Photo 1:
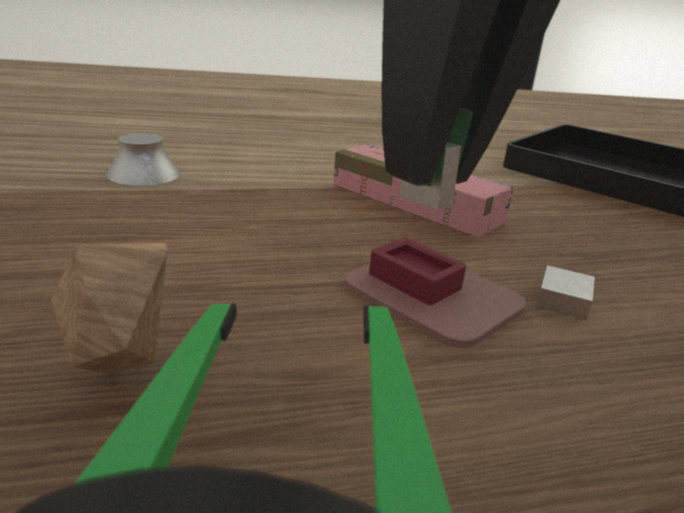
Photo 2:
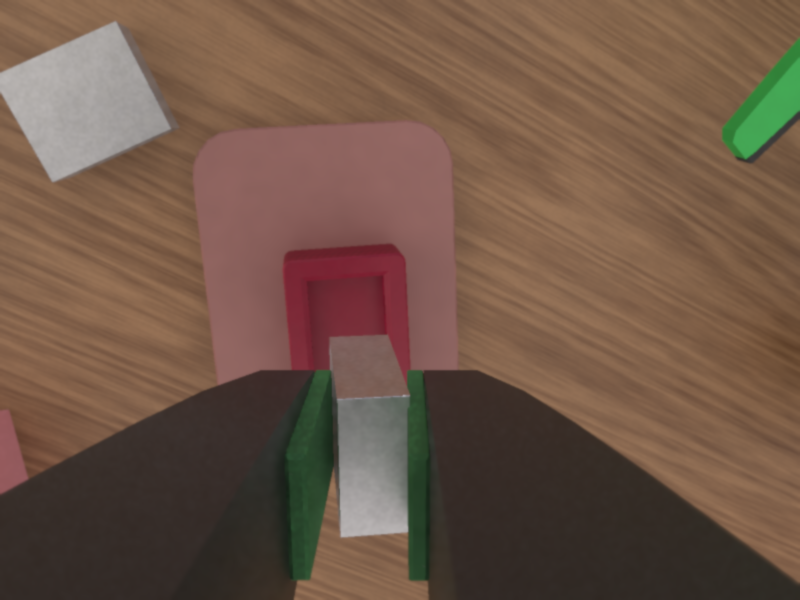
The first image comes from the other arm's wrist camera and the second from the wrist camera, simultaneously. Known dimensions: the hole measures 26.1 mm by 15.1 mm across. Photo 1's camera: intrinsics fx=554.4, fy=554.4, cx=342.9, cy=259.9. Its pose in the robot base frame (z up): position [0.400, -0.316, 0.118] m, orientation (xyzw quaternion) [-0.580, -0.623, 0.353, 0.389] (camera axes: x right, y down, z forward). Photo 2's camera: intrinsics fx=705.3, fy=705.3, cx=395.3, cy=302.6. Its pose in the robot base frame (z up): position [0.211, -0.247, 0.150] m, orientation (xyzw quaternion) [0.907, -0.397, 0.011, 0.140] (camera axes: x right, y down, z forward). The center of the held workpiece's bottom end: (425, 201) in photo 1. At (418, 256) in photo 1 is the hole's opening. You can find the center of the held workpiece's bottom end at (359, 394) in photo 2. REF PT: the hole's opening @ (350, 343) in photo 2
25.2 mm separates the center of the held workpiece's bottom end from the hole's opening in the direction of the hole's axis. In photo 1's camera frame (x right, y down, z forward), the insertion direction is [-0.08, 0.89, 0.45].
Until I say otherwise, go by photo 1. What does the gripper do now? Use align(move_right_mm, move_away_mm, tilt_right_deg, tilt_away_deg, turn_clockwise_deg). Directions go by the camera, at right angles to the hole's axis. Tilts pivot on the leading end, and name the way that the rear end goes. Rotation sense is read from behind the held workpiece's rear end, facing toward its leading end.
align(0.6, -0.7, 2, -1, -3)

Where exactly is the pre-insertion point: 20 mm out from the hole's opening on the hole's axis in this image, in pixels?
(425, 213)

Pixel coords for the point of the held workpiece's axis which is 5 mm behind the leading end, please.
(426, 189)

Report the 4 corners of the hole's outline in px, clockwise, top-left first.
(384, 250), (406, 242), (453, 263), (432, 273)

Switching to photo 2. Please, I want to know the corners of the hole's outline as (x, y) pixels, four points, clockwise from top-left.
(306, 282), (384, 276), (391, 400), (317, 407)

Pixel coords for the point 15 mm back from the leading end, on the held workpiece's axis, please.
(367, 436)

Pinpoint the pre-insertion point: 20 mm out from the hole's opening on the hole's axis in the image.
(358, 378)

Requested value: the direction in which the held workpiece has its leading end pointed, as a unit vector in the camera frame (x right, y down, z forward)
[-0.13, -0.28, 0.95]

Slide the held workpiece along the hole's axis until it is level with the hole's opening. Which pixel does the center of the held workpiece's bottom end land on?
(349, 347)

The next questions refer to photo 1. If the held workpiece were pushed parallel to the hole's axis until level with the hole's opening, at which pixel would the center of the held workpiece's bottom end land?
(417, 256)

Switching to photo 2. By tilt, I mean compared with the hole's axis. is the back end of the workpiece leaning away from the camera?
yes
